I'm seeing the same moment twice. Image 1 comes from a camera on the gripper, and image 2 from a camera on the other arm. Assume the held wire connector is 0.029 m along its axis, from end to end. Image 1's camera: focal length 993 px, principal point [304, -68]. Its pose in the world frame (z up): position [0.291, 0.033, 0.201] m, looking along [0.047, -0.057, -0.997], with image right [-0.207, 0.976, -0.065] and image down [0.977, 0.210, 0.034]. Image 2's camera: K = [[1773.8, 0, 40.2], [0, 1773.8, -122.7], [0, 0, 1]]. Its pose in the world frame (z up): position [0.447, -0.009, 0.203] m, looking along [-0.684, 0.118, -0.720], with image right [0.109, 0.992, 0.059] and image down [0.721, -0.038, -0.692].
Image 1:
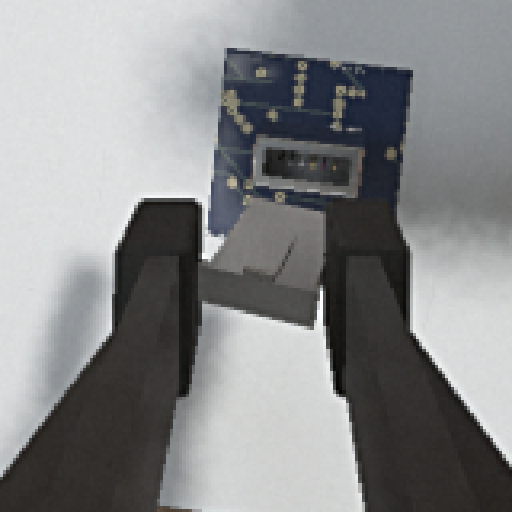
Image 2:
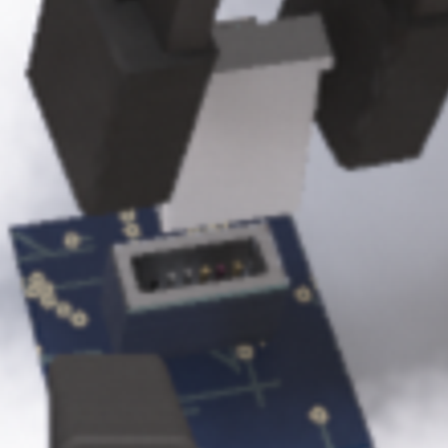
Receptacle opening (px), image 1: [306, 167]
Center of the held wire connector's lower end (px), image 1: [295, 219]
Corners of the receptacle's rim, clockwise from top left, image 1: [265, 147], [351, 158], [348, 186], [261, 175]
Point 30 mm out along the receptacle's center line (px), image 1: [294, 221]
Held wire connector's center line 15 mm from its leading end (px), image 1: [277, 255]
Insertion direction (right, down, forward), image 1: [0.07, -0.03, 1.00]
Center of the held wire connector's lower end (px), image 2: [226, 205]
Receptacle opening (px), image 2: [198, 264]
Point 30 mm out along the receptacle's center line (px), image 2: [234, 110]
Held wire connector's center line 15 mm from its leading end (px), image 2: [233, 129]
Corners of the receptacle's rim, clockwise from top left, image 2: [128, 255], [256, 235], [269, 273], [139, 294]
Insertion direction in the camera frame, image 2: [-0.06, 0.69, 0.72]
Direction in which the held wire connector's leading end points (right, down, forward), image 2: [0.04, 0.65, 0.76]
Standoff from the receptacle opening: 18.1 mm
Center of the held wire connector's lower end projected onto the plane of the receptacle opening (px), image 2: [205, 293]
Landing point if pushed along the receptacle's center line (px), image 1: [303, 187]
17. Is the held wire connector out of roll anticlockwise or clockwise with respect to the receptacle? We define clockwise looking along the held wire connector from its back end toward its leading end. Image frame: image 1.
Clockwise
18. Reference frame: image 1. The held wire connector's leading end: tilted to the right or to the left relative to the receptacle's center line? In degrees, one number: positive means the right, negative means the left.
+5.7
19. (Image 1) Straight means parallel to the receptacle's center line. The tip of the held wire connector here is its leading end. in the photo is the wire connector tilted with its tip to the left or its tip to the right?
right
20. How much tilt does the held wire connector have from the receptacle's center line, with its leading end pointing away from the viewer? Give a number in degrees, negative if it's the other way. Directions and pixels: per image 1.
-3.0
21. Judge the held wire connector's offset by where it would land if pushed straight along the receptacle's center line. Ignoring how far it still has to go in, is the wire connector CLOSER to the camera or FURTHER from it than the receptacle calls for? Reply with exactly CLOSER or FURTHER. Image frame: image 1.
FURTHER
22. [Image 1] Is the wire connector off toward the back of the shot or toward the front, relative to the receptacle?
Toward the back
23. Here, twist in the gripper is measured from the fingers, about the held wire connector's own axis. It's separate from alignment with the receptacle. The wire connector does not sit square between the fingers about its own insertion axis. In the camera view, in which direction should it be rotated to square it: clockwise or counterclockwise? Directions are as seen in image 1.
Counterclockwise
